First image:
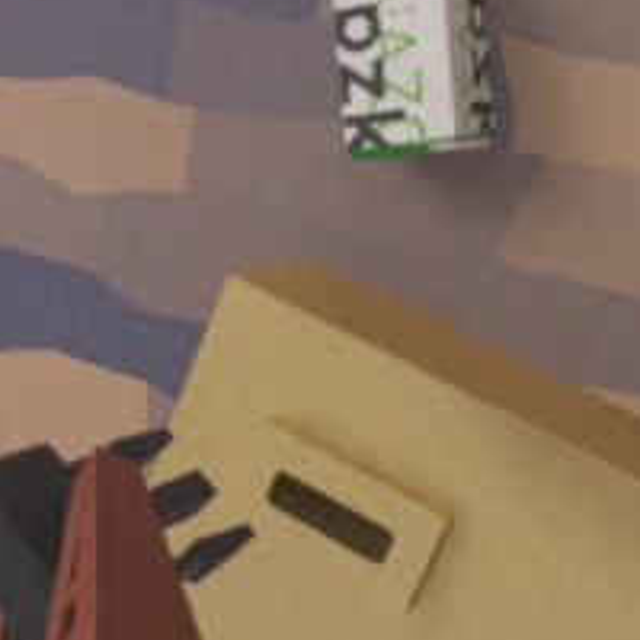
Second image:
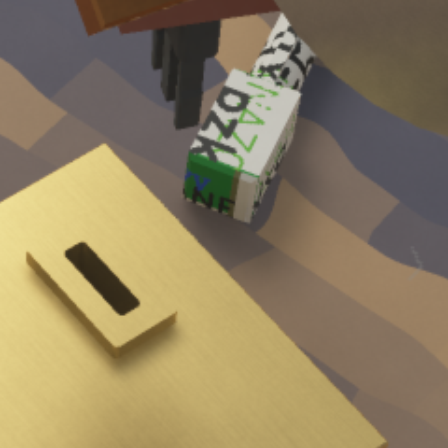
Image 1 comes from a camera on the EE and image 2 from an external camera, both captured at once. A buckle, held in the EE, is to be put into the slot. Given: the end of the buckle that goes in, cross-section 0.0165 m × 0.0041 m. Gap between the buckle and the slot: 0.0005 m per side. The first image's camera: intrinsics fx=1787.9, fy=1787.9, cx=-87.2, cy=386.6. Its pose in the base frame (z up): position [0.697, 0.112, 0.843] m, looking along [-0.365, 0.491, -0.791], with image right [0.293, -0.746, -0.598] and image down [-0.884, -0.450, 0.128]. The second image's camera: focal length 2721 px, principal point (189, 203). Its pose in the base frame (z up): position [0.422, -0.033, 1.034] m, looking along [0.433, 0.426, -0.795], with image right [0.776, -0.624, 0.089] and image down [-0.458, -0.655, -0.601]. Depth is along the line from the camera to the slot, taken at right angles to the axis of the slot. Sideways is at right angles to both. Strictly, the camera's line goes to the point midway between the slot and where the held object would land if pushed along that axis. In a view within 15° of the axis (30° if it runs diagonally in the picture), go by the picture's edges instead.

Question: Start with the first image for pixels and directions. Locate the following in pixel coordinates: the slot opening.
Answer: (328, 517)
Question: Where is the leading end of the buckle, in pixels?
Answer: (199, 491)
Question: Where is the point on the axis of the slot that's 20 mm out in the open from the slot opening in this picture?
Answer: (258, 548)
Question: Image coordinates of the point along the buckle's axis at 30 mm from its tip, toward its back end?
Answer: (40, 560)
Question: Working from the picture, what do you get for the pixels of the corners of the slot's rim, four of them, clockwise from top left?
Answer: (277, 467), (397, 534), (381, 568), (263, 501)
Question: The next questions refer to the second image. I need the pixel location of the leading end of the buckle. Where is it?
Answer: (174, 93)
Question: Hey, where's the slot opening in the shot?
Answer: (101, 278)
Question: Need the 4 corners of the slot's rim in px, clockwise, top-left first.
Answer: (61, 252), (83, 239), (142, 304), (120, 317)
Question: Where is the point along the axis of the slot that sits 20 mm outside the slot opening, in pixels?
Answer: (109, 211)
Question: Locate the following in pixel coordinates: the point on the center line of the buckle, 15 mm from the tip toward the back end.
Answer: (179, 38)
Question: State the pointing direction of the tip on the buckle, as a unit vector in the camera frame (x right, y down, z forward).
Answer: [-0.06, 0.58, 0.81]
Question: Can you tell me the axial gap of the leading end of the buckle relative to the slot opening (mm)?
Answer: 43.5 mm
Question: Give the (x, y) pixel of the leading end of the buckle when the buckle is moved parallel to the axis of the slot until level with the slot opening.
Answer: (154, 245)
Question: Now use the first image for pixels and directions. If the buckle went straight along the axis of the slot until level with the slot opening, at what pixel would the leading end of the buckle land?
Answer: (364, 430)
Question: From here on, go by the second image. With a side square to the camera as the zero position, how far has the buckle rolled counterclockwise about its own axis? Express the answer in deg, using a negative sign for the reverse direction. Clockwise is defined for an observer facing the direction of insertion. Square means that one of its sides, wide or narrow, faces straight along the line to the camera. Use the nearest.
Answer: +21
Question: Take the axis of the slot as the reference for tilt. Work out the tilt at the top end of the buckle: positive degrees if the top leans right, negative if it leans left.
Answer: -2°
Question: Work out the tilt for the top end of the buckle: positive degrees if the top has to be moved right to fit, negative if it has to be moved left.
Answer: +2°
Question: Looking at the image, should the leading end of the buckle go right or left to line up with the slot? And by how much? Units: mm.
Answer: Left, 8.8 mm
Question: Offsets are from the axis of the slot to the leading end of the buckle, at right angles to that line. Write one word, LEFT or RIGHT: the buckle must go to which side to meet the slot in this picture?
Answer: LEFT
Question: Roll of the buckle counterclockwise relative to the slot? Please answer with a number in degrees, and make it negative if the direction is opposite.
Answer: -22
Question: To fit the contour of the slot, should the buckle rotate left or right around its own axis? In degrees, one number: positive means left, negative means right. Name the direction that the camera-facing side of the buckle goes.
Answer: -22
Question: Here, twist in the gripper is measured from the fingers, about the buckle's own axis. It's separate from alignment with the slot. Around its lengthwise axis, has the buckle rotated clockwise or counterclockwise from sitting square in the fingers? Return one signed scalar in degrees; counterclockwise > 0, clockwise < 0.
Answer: -11
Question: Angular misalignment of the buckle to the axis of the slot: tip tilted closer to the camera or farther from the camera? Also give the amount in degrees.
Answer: Farther, 2 deg
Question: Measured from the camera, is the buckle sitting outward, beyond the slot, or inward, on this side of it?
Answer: Outward
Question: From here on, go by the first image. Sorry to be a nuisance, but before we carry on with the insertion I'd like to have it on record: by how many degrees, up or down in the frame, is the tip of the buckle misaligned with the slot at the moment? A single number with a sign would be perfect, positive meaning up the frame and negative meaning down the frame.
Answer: +2°
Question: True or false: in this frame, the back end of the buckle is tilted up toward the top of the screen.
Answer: False
